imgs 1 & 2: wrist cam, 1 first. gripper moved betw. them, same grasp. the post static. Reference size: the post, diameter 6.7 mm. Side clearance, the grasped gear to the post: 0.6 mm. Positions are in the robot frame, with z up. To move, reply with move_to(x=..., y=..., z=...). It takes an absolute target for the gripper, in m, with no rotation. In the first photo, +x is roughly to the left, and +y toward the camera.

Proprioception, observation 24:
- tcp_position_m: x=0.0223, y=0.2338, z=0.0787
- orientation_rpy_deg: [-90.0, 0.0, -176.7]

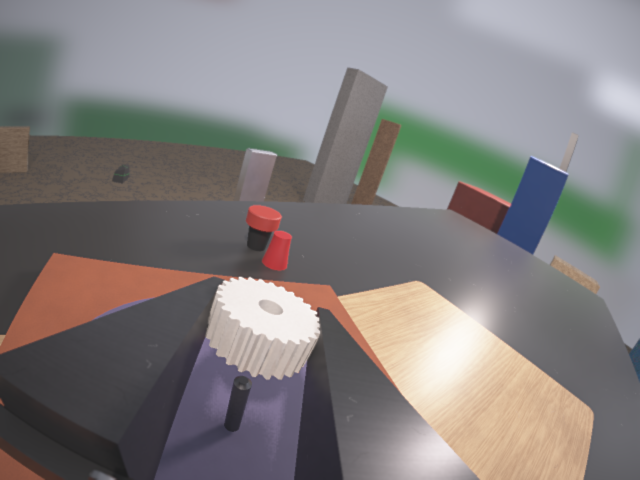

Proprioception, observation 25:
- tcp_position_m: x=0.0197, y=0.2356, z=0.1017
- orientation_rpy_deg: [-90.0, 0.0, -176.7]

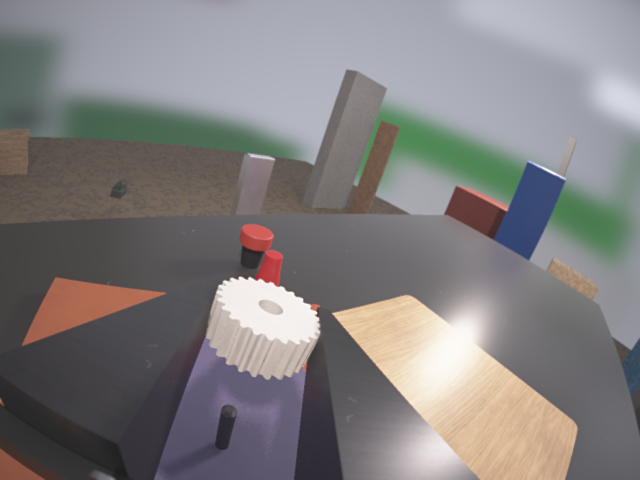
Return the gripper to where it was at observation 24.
move_to(x=0.0223, y=0.2338, z=0.0787)
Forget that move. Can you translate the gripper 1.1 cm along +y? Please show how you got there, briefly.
Now at x=0.0197, y=0.2356, z=0.1017
Move by x=0.0000, y=0.0110, z=0.0000
x: 0.0197 + 0.0000 = 0.0197
y: 0.2356 + 0.0110 = 0.2466
z: 0.1017 + 0.0000 = 0.1017
=> move_to(x=0.0197, y=0.2466, z=0.1017)
